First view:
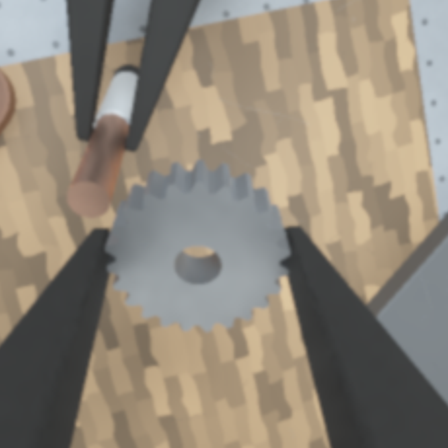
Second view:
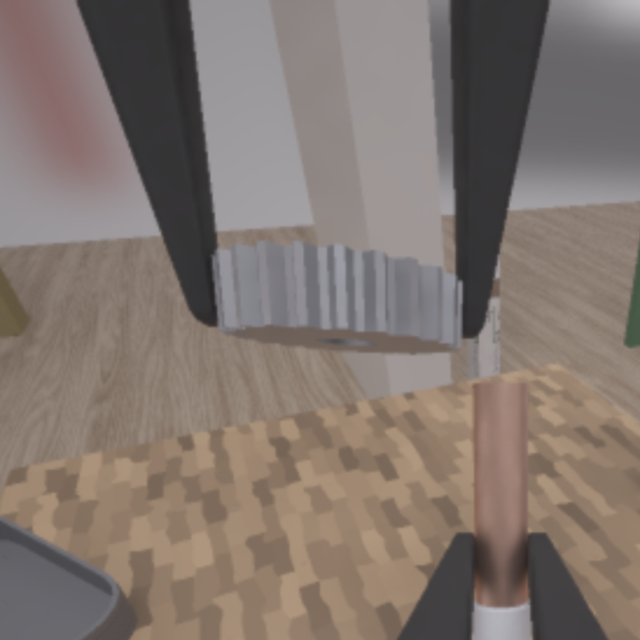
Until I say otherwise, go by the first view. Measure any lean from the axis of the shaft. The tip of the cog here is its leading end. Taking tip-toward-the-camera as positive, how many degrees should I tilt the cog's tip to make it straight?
4 degrees

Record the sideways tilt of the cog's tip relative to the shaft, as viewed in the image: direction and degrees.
Right, 2°

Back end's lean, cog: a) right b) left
b

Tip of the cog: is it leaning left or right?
Right.

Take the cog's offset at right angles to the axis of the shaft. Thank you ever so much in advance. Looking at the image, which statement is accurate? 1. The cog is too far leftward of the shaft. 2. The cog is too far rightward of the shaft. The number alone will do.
2

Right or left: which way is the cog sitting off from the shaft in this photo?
right

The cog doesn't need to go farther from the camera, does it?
No, it doesn't.
